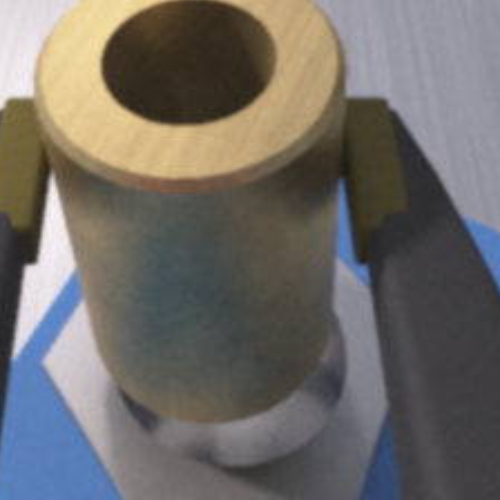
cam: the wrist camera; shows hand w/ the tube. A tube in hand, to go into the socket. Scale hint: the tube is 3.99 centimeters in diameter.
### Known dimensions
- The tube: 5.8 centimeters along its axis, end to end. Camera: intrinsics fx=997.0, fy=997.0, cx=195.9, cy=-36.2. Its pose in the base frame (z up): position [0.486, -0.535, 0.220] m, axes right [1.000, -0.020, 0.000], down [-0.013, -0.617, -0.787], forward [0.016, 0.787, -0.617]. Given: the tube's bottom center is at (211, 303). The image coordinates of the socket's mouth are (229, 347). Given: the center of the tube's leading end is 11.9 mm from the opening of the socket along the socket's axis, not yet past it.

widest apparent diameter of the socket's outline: 235 px
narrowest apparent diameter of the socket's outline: 215 px
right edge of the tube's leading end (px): (332, 304)
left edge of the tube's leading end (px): (91, 302)
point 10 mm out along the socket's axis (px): (230, 314)
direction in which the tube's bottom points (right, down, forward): [0.06, 0.76, 0.65]
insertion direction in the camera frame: [0.00, 0.79, 0.62]
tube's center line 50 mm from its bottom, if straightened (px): (214, 87)
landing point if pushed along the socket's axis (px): (210, 343)

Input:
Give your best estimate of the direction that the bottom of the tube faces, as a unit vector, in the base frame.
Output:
[0.06, 0.04, -1.00]

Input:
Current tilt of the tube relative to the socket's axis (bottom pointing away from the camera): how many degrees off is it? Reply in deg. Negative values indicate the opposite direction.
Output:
2.8

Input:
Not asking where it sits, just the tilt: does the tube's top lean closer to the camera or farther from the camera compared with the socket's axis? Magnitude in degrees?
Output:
closer, 2.8 deg

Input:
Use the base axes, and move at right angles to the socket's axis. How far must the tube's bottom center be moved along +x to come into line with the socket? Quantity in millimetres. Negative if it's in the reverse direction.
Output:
3.2

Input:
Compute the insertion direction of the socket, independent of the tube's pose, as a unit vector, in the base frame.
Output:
[0.00, 0.00, -1.00]

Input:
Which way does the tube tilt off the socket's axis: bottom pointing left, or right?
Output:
right

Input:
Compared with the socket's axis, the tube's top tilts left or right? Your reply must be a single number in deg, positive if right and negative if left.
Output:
-3.3

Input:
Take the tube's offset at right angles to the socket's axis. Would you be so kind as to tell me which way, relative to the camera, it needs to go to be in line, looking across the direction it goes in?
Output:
Toward the camera

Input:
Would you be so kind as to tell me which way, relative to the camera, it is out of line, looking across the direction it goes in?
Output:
Away from the camera
